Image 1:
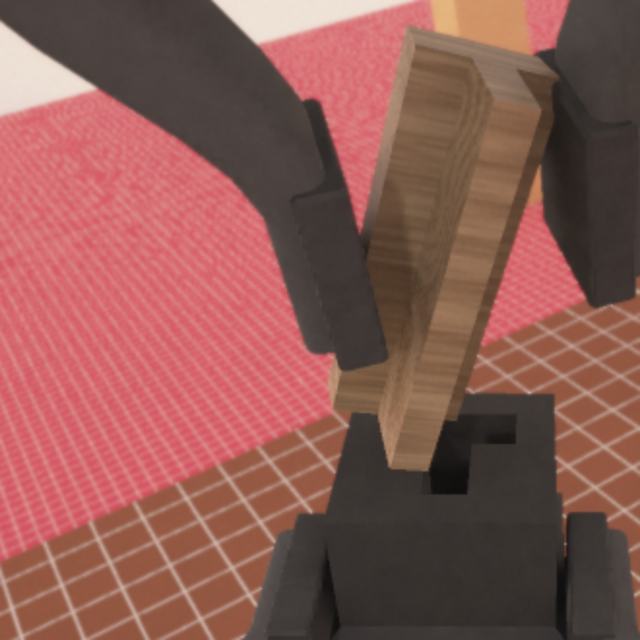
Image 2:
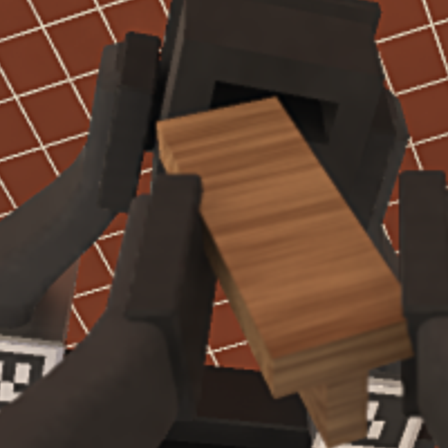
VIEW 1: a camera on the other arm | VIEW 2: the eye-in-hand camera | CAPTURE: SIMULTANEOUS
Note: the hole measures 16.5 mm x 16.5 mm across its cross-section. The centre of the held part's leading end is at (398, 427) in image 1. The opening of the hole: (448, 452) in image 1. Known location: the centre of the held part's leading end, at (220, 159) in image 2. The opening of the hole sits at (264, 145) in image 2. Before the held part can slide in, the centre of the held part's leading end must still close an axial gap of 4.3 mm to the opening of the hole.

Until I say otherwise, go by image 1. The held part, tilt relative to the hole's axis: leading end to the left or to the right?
Left
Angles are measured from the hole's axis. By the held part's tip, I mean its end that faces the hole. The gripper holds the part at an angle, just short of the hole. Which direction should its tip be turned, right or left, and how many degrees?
Right, 17.0 degrees
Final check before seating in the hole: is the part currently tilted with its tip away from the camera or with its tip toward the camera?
It is tilted with its tip 2.9° away from the camera.
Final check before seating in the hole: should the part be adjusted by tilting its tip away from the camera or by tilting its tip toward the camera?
It should be adjusted by tilting its tip 2.9° toward the camera.
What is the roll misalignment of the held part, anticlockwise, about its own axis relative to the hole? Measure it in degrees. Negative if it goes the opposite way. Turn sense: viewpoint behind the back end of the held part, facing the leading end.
15.4
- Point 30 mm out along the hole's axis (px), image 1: (434, 223)
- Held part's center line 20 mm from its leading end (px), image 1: (438, 284)
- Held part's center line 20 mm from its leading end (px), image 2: (271, 252)
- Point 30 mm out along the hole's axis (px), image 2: (274, 280)
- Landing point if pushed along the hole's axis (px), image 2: (220, 143)
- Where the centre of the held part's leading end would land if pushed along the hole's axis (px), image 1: (401, 455)
